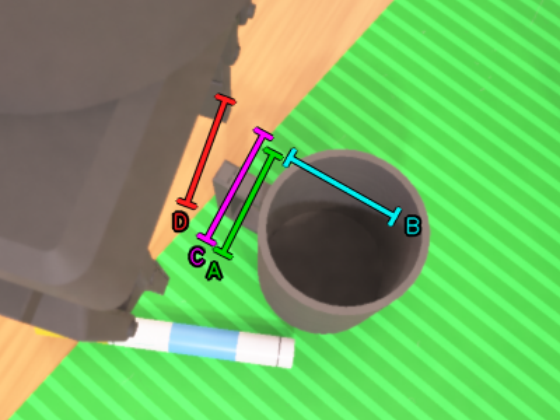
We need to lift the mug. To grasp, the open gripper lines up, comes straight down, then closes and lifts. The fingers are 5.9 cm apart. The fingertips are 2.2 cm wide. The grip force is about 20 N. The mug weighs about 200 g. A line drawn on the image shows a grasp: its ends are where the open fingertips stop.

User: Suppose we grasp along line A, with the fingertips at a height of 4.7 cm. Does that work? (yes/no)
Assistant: yes
